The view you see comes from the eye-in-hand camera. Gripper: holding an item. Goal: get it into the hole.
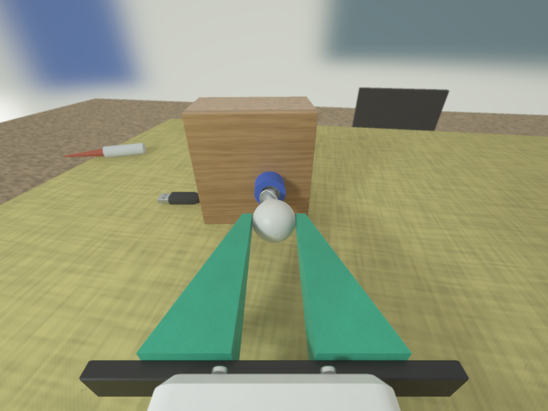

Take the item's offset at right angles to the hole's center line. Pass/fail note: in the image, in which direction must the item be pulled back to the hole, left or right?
Right

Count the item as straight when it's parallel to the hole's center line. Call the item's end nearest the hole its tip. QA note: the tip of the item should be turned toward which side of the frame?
Right

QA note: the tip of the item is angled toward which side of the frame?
Left
